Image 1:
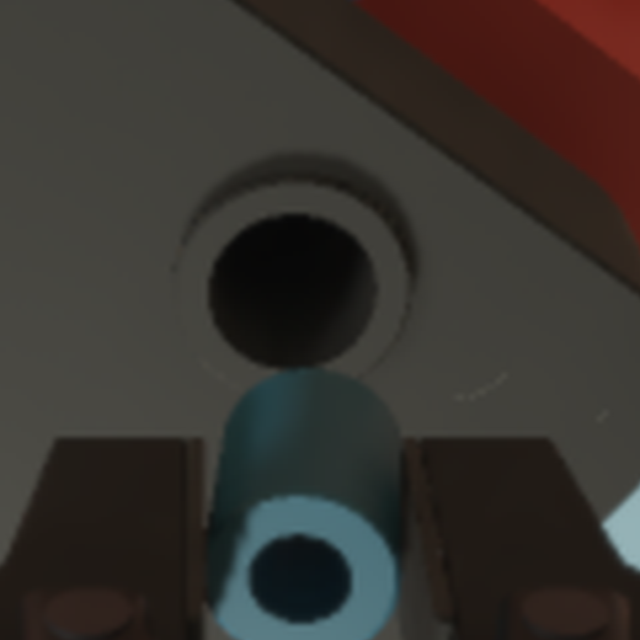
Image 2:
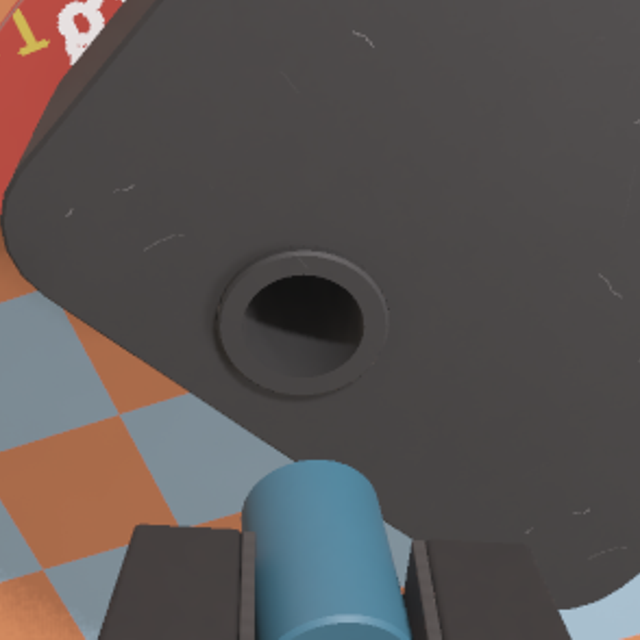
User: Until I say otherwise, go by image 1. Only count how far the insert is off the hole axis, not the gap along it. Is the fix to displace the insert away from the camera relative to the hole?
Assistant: Yes
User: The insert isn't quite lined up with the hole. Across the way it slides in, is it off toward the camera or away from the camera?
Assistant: toward
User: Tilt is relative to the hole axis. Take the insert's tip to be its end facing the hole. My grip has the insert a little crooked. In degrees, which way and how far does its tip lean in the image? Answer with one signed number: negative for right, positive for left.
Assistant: -5.2°
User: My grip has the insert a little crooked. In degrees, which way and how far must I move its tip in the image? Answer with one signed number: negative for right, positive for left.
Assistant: 5.2°
